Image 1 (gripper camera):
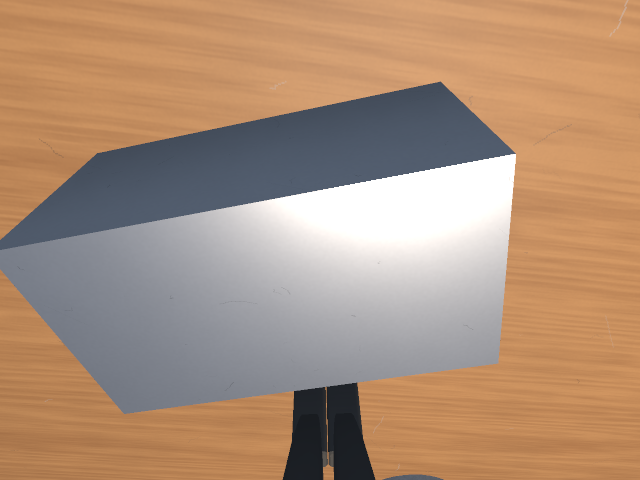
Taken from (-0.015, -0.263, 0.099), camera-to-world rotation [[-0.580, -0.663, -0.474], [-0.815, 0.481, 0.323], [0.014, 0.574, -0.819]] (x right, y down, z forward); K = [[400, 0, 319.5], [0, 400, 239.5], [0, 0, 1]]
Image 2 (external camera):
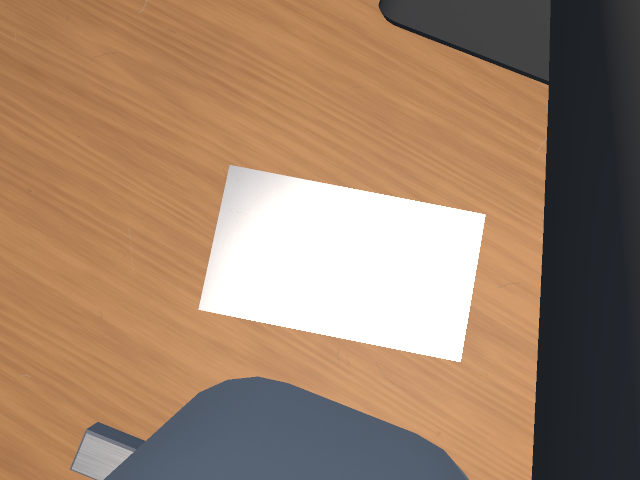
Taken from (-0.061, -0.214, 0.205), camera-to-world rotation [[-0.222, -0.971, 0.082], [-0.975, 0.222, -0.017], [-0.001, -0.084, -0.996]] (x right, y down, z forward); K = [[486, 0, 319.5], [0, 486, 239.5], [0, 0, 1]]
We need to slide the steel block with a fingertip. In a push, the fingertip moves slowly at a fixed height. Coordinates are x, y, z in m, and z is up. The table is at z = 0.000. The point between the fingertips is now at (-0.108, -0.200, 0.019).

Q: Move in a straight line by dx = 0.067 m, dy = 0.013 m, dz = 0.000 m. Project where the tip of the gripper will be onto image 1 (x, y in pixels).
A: (135, 273)

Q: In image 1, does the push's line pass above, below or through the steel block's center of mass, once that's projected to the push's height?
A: Below it

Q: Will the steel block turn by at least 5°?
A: Yes.

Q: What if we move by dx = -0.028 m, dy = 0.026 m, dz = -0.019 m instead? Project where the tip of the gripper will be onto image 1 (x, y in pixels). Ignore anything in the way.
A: (312, 400)

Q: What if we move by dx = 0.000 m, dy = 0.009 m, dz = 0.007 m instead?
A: (302, 414)
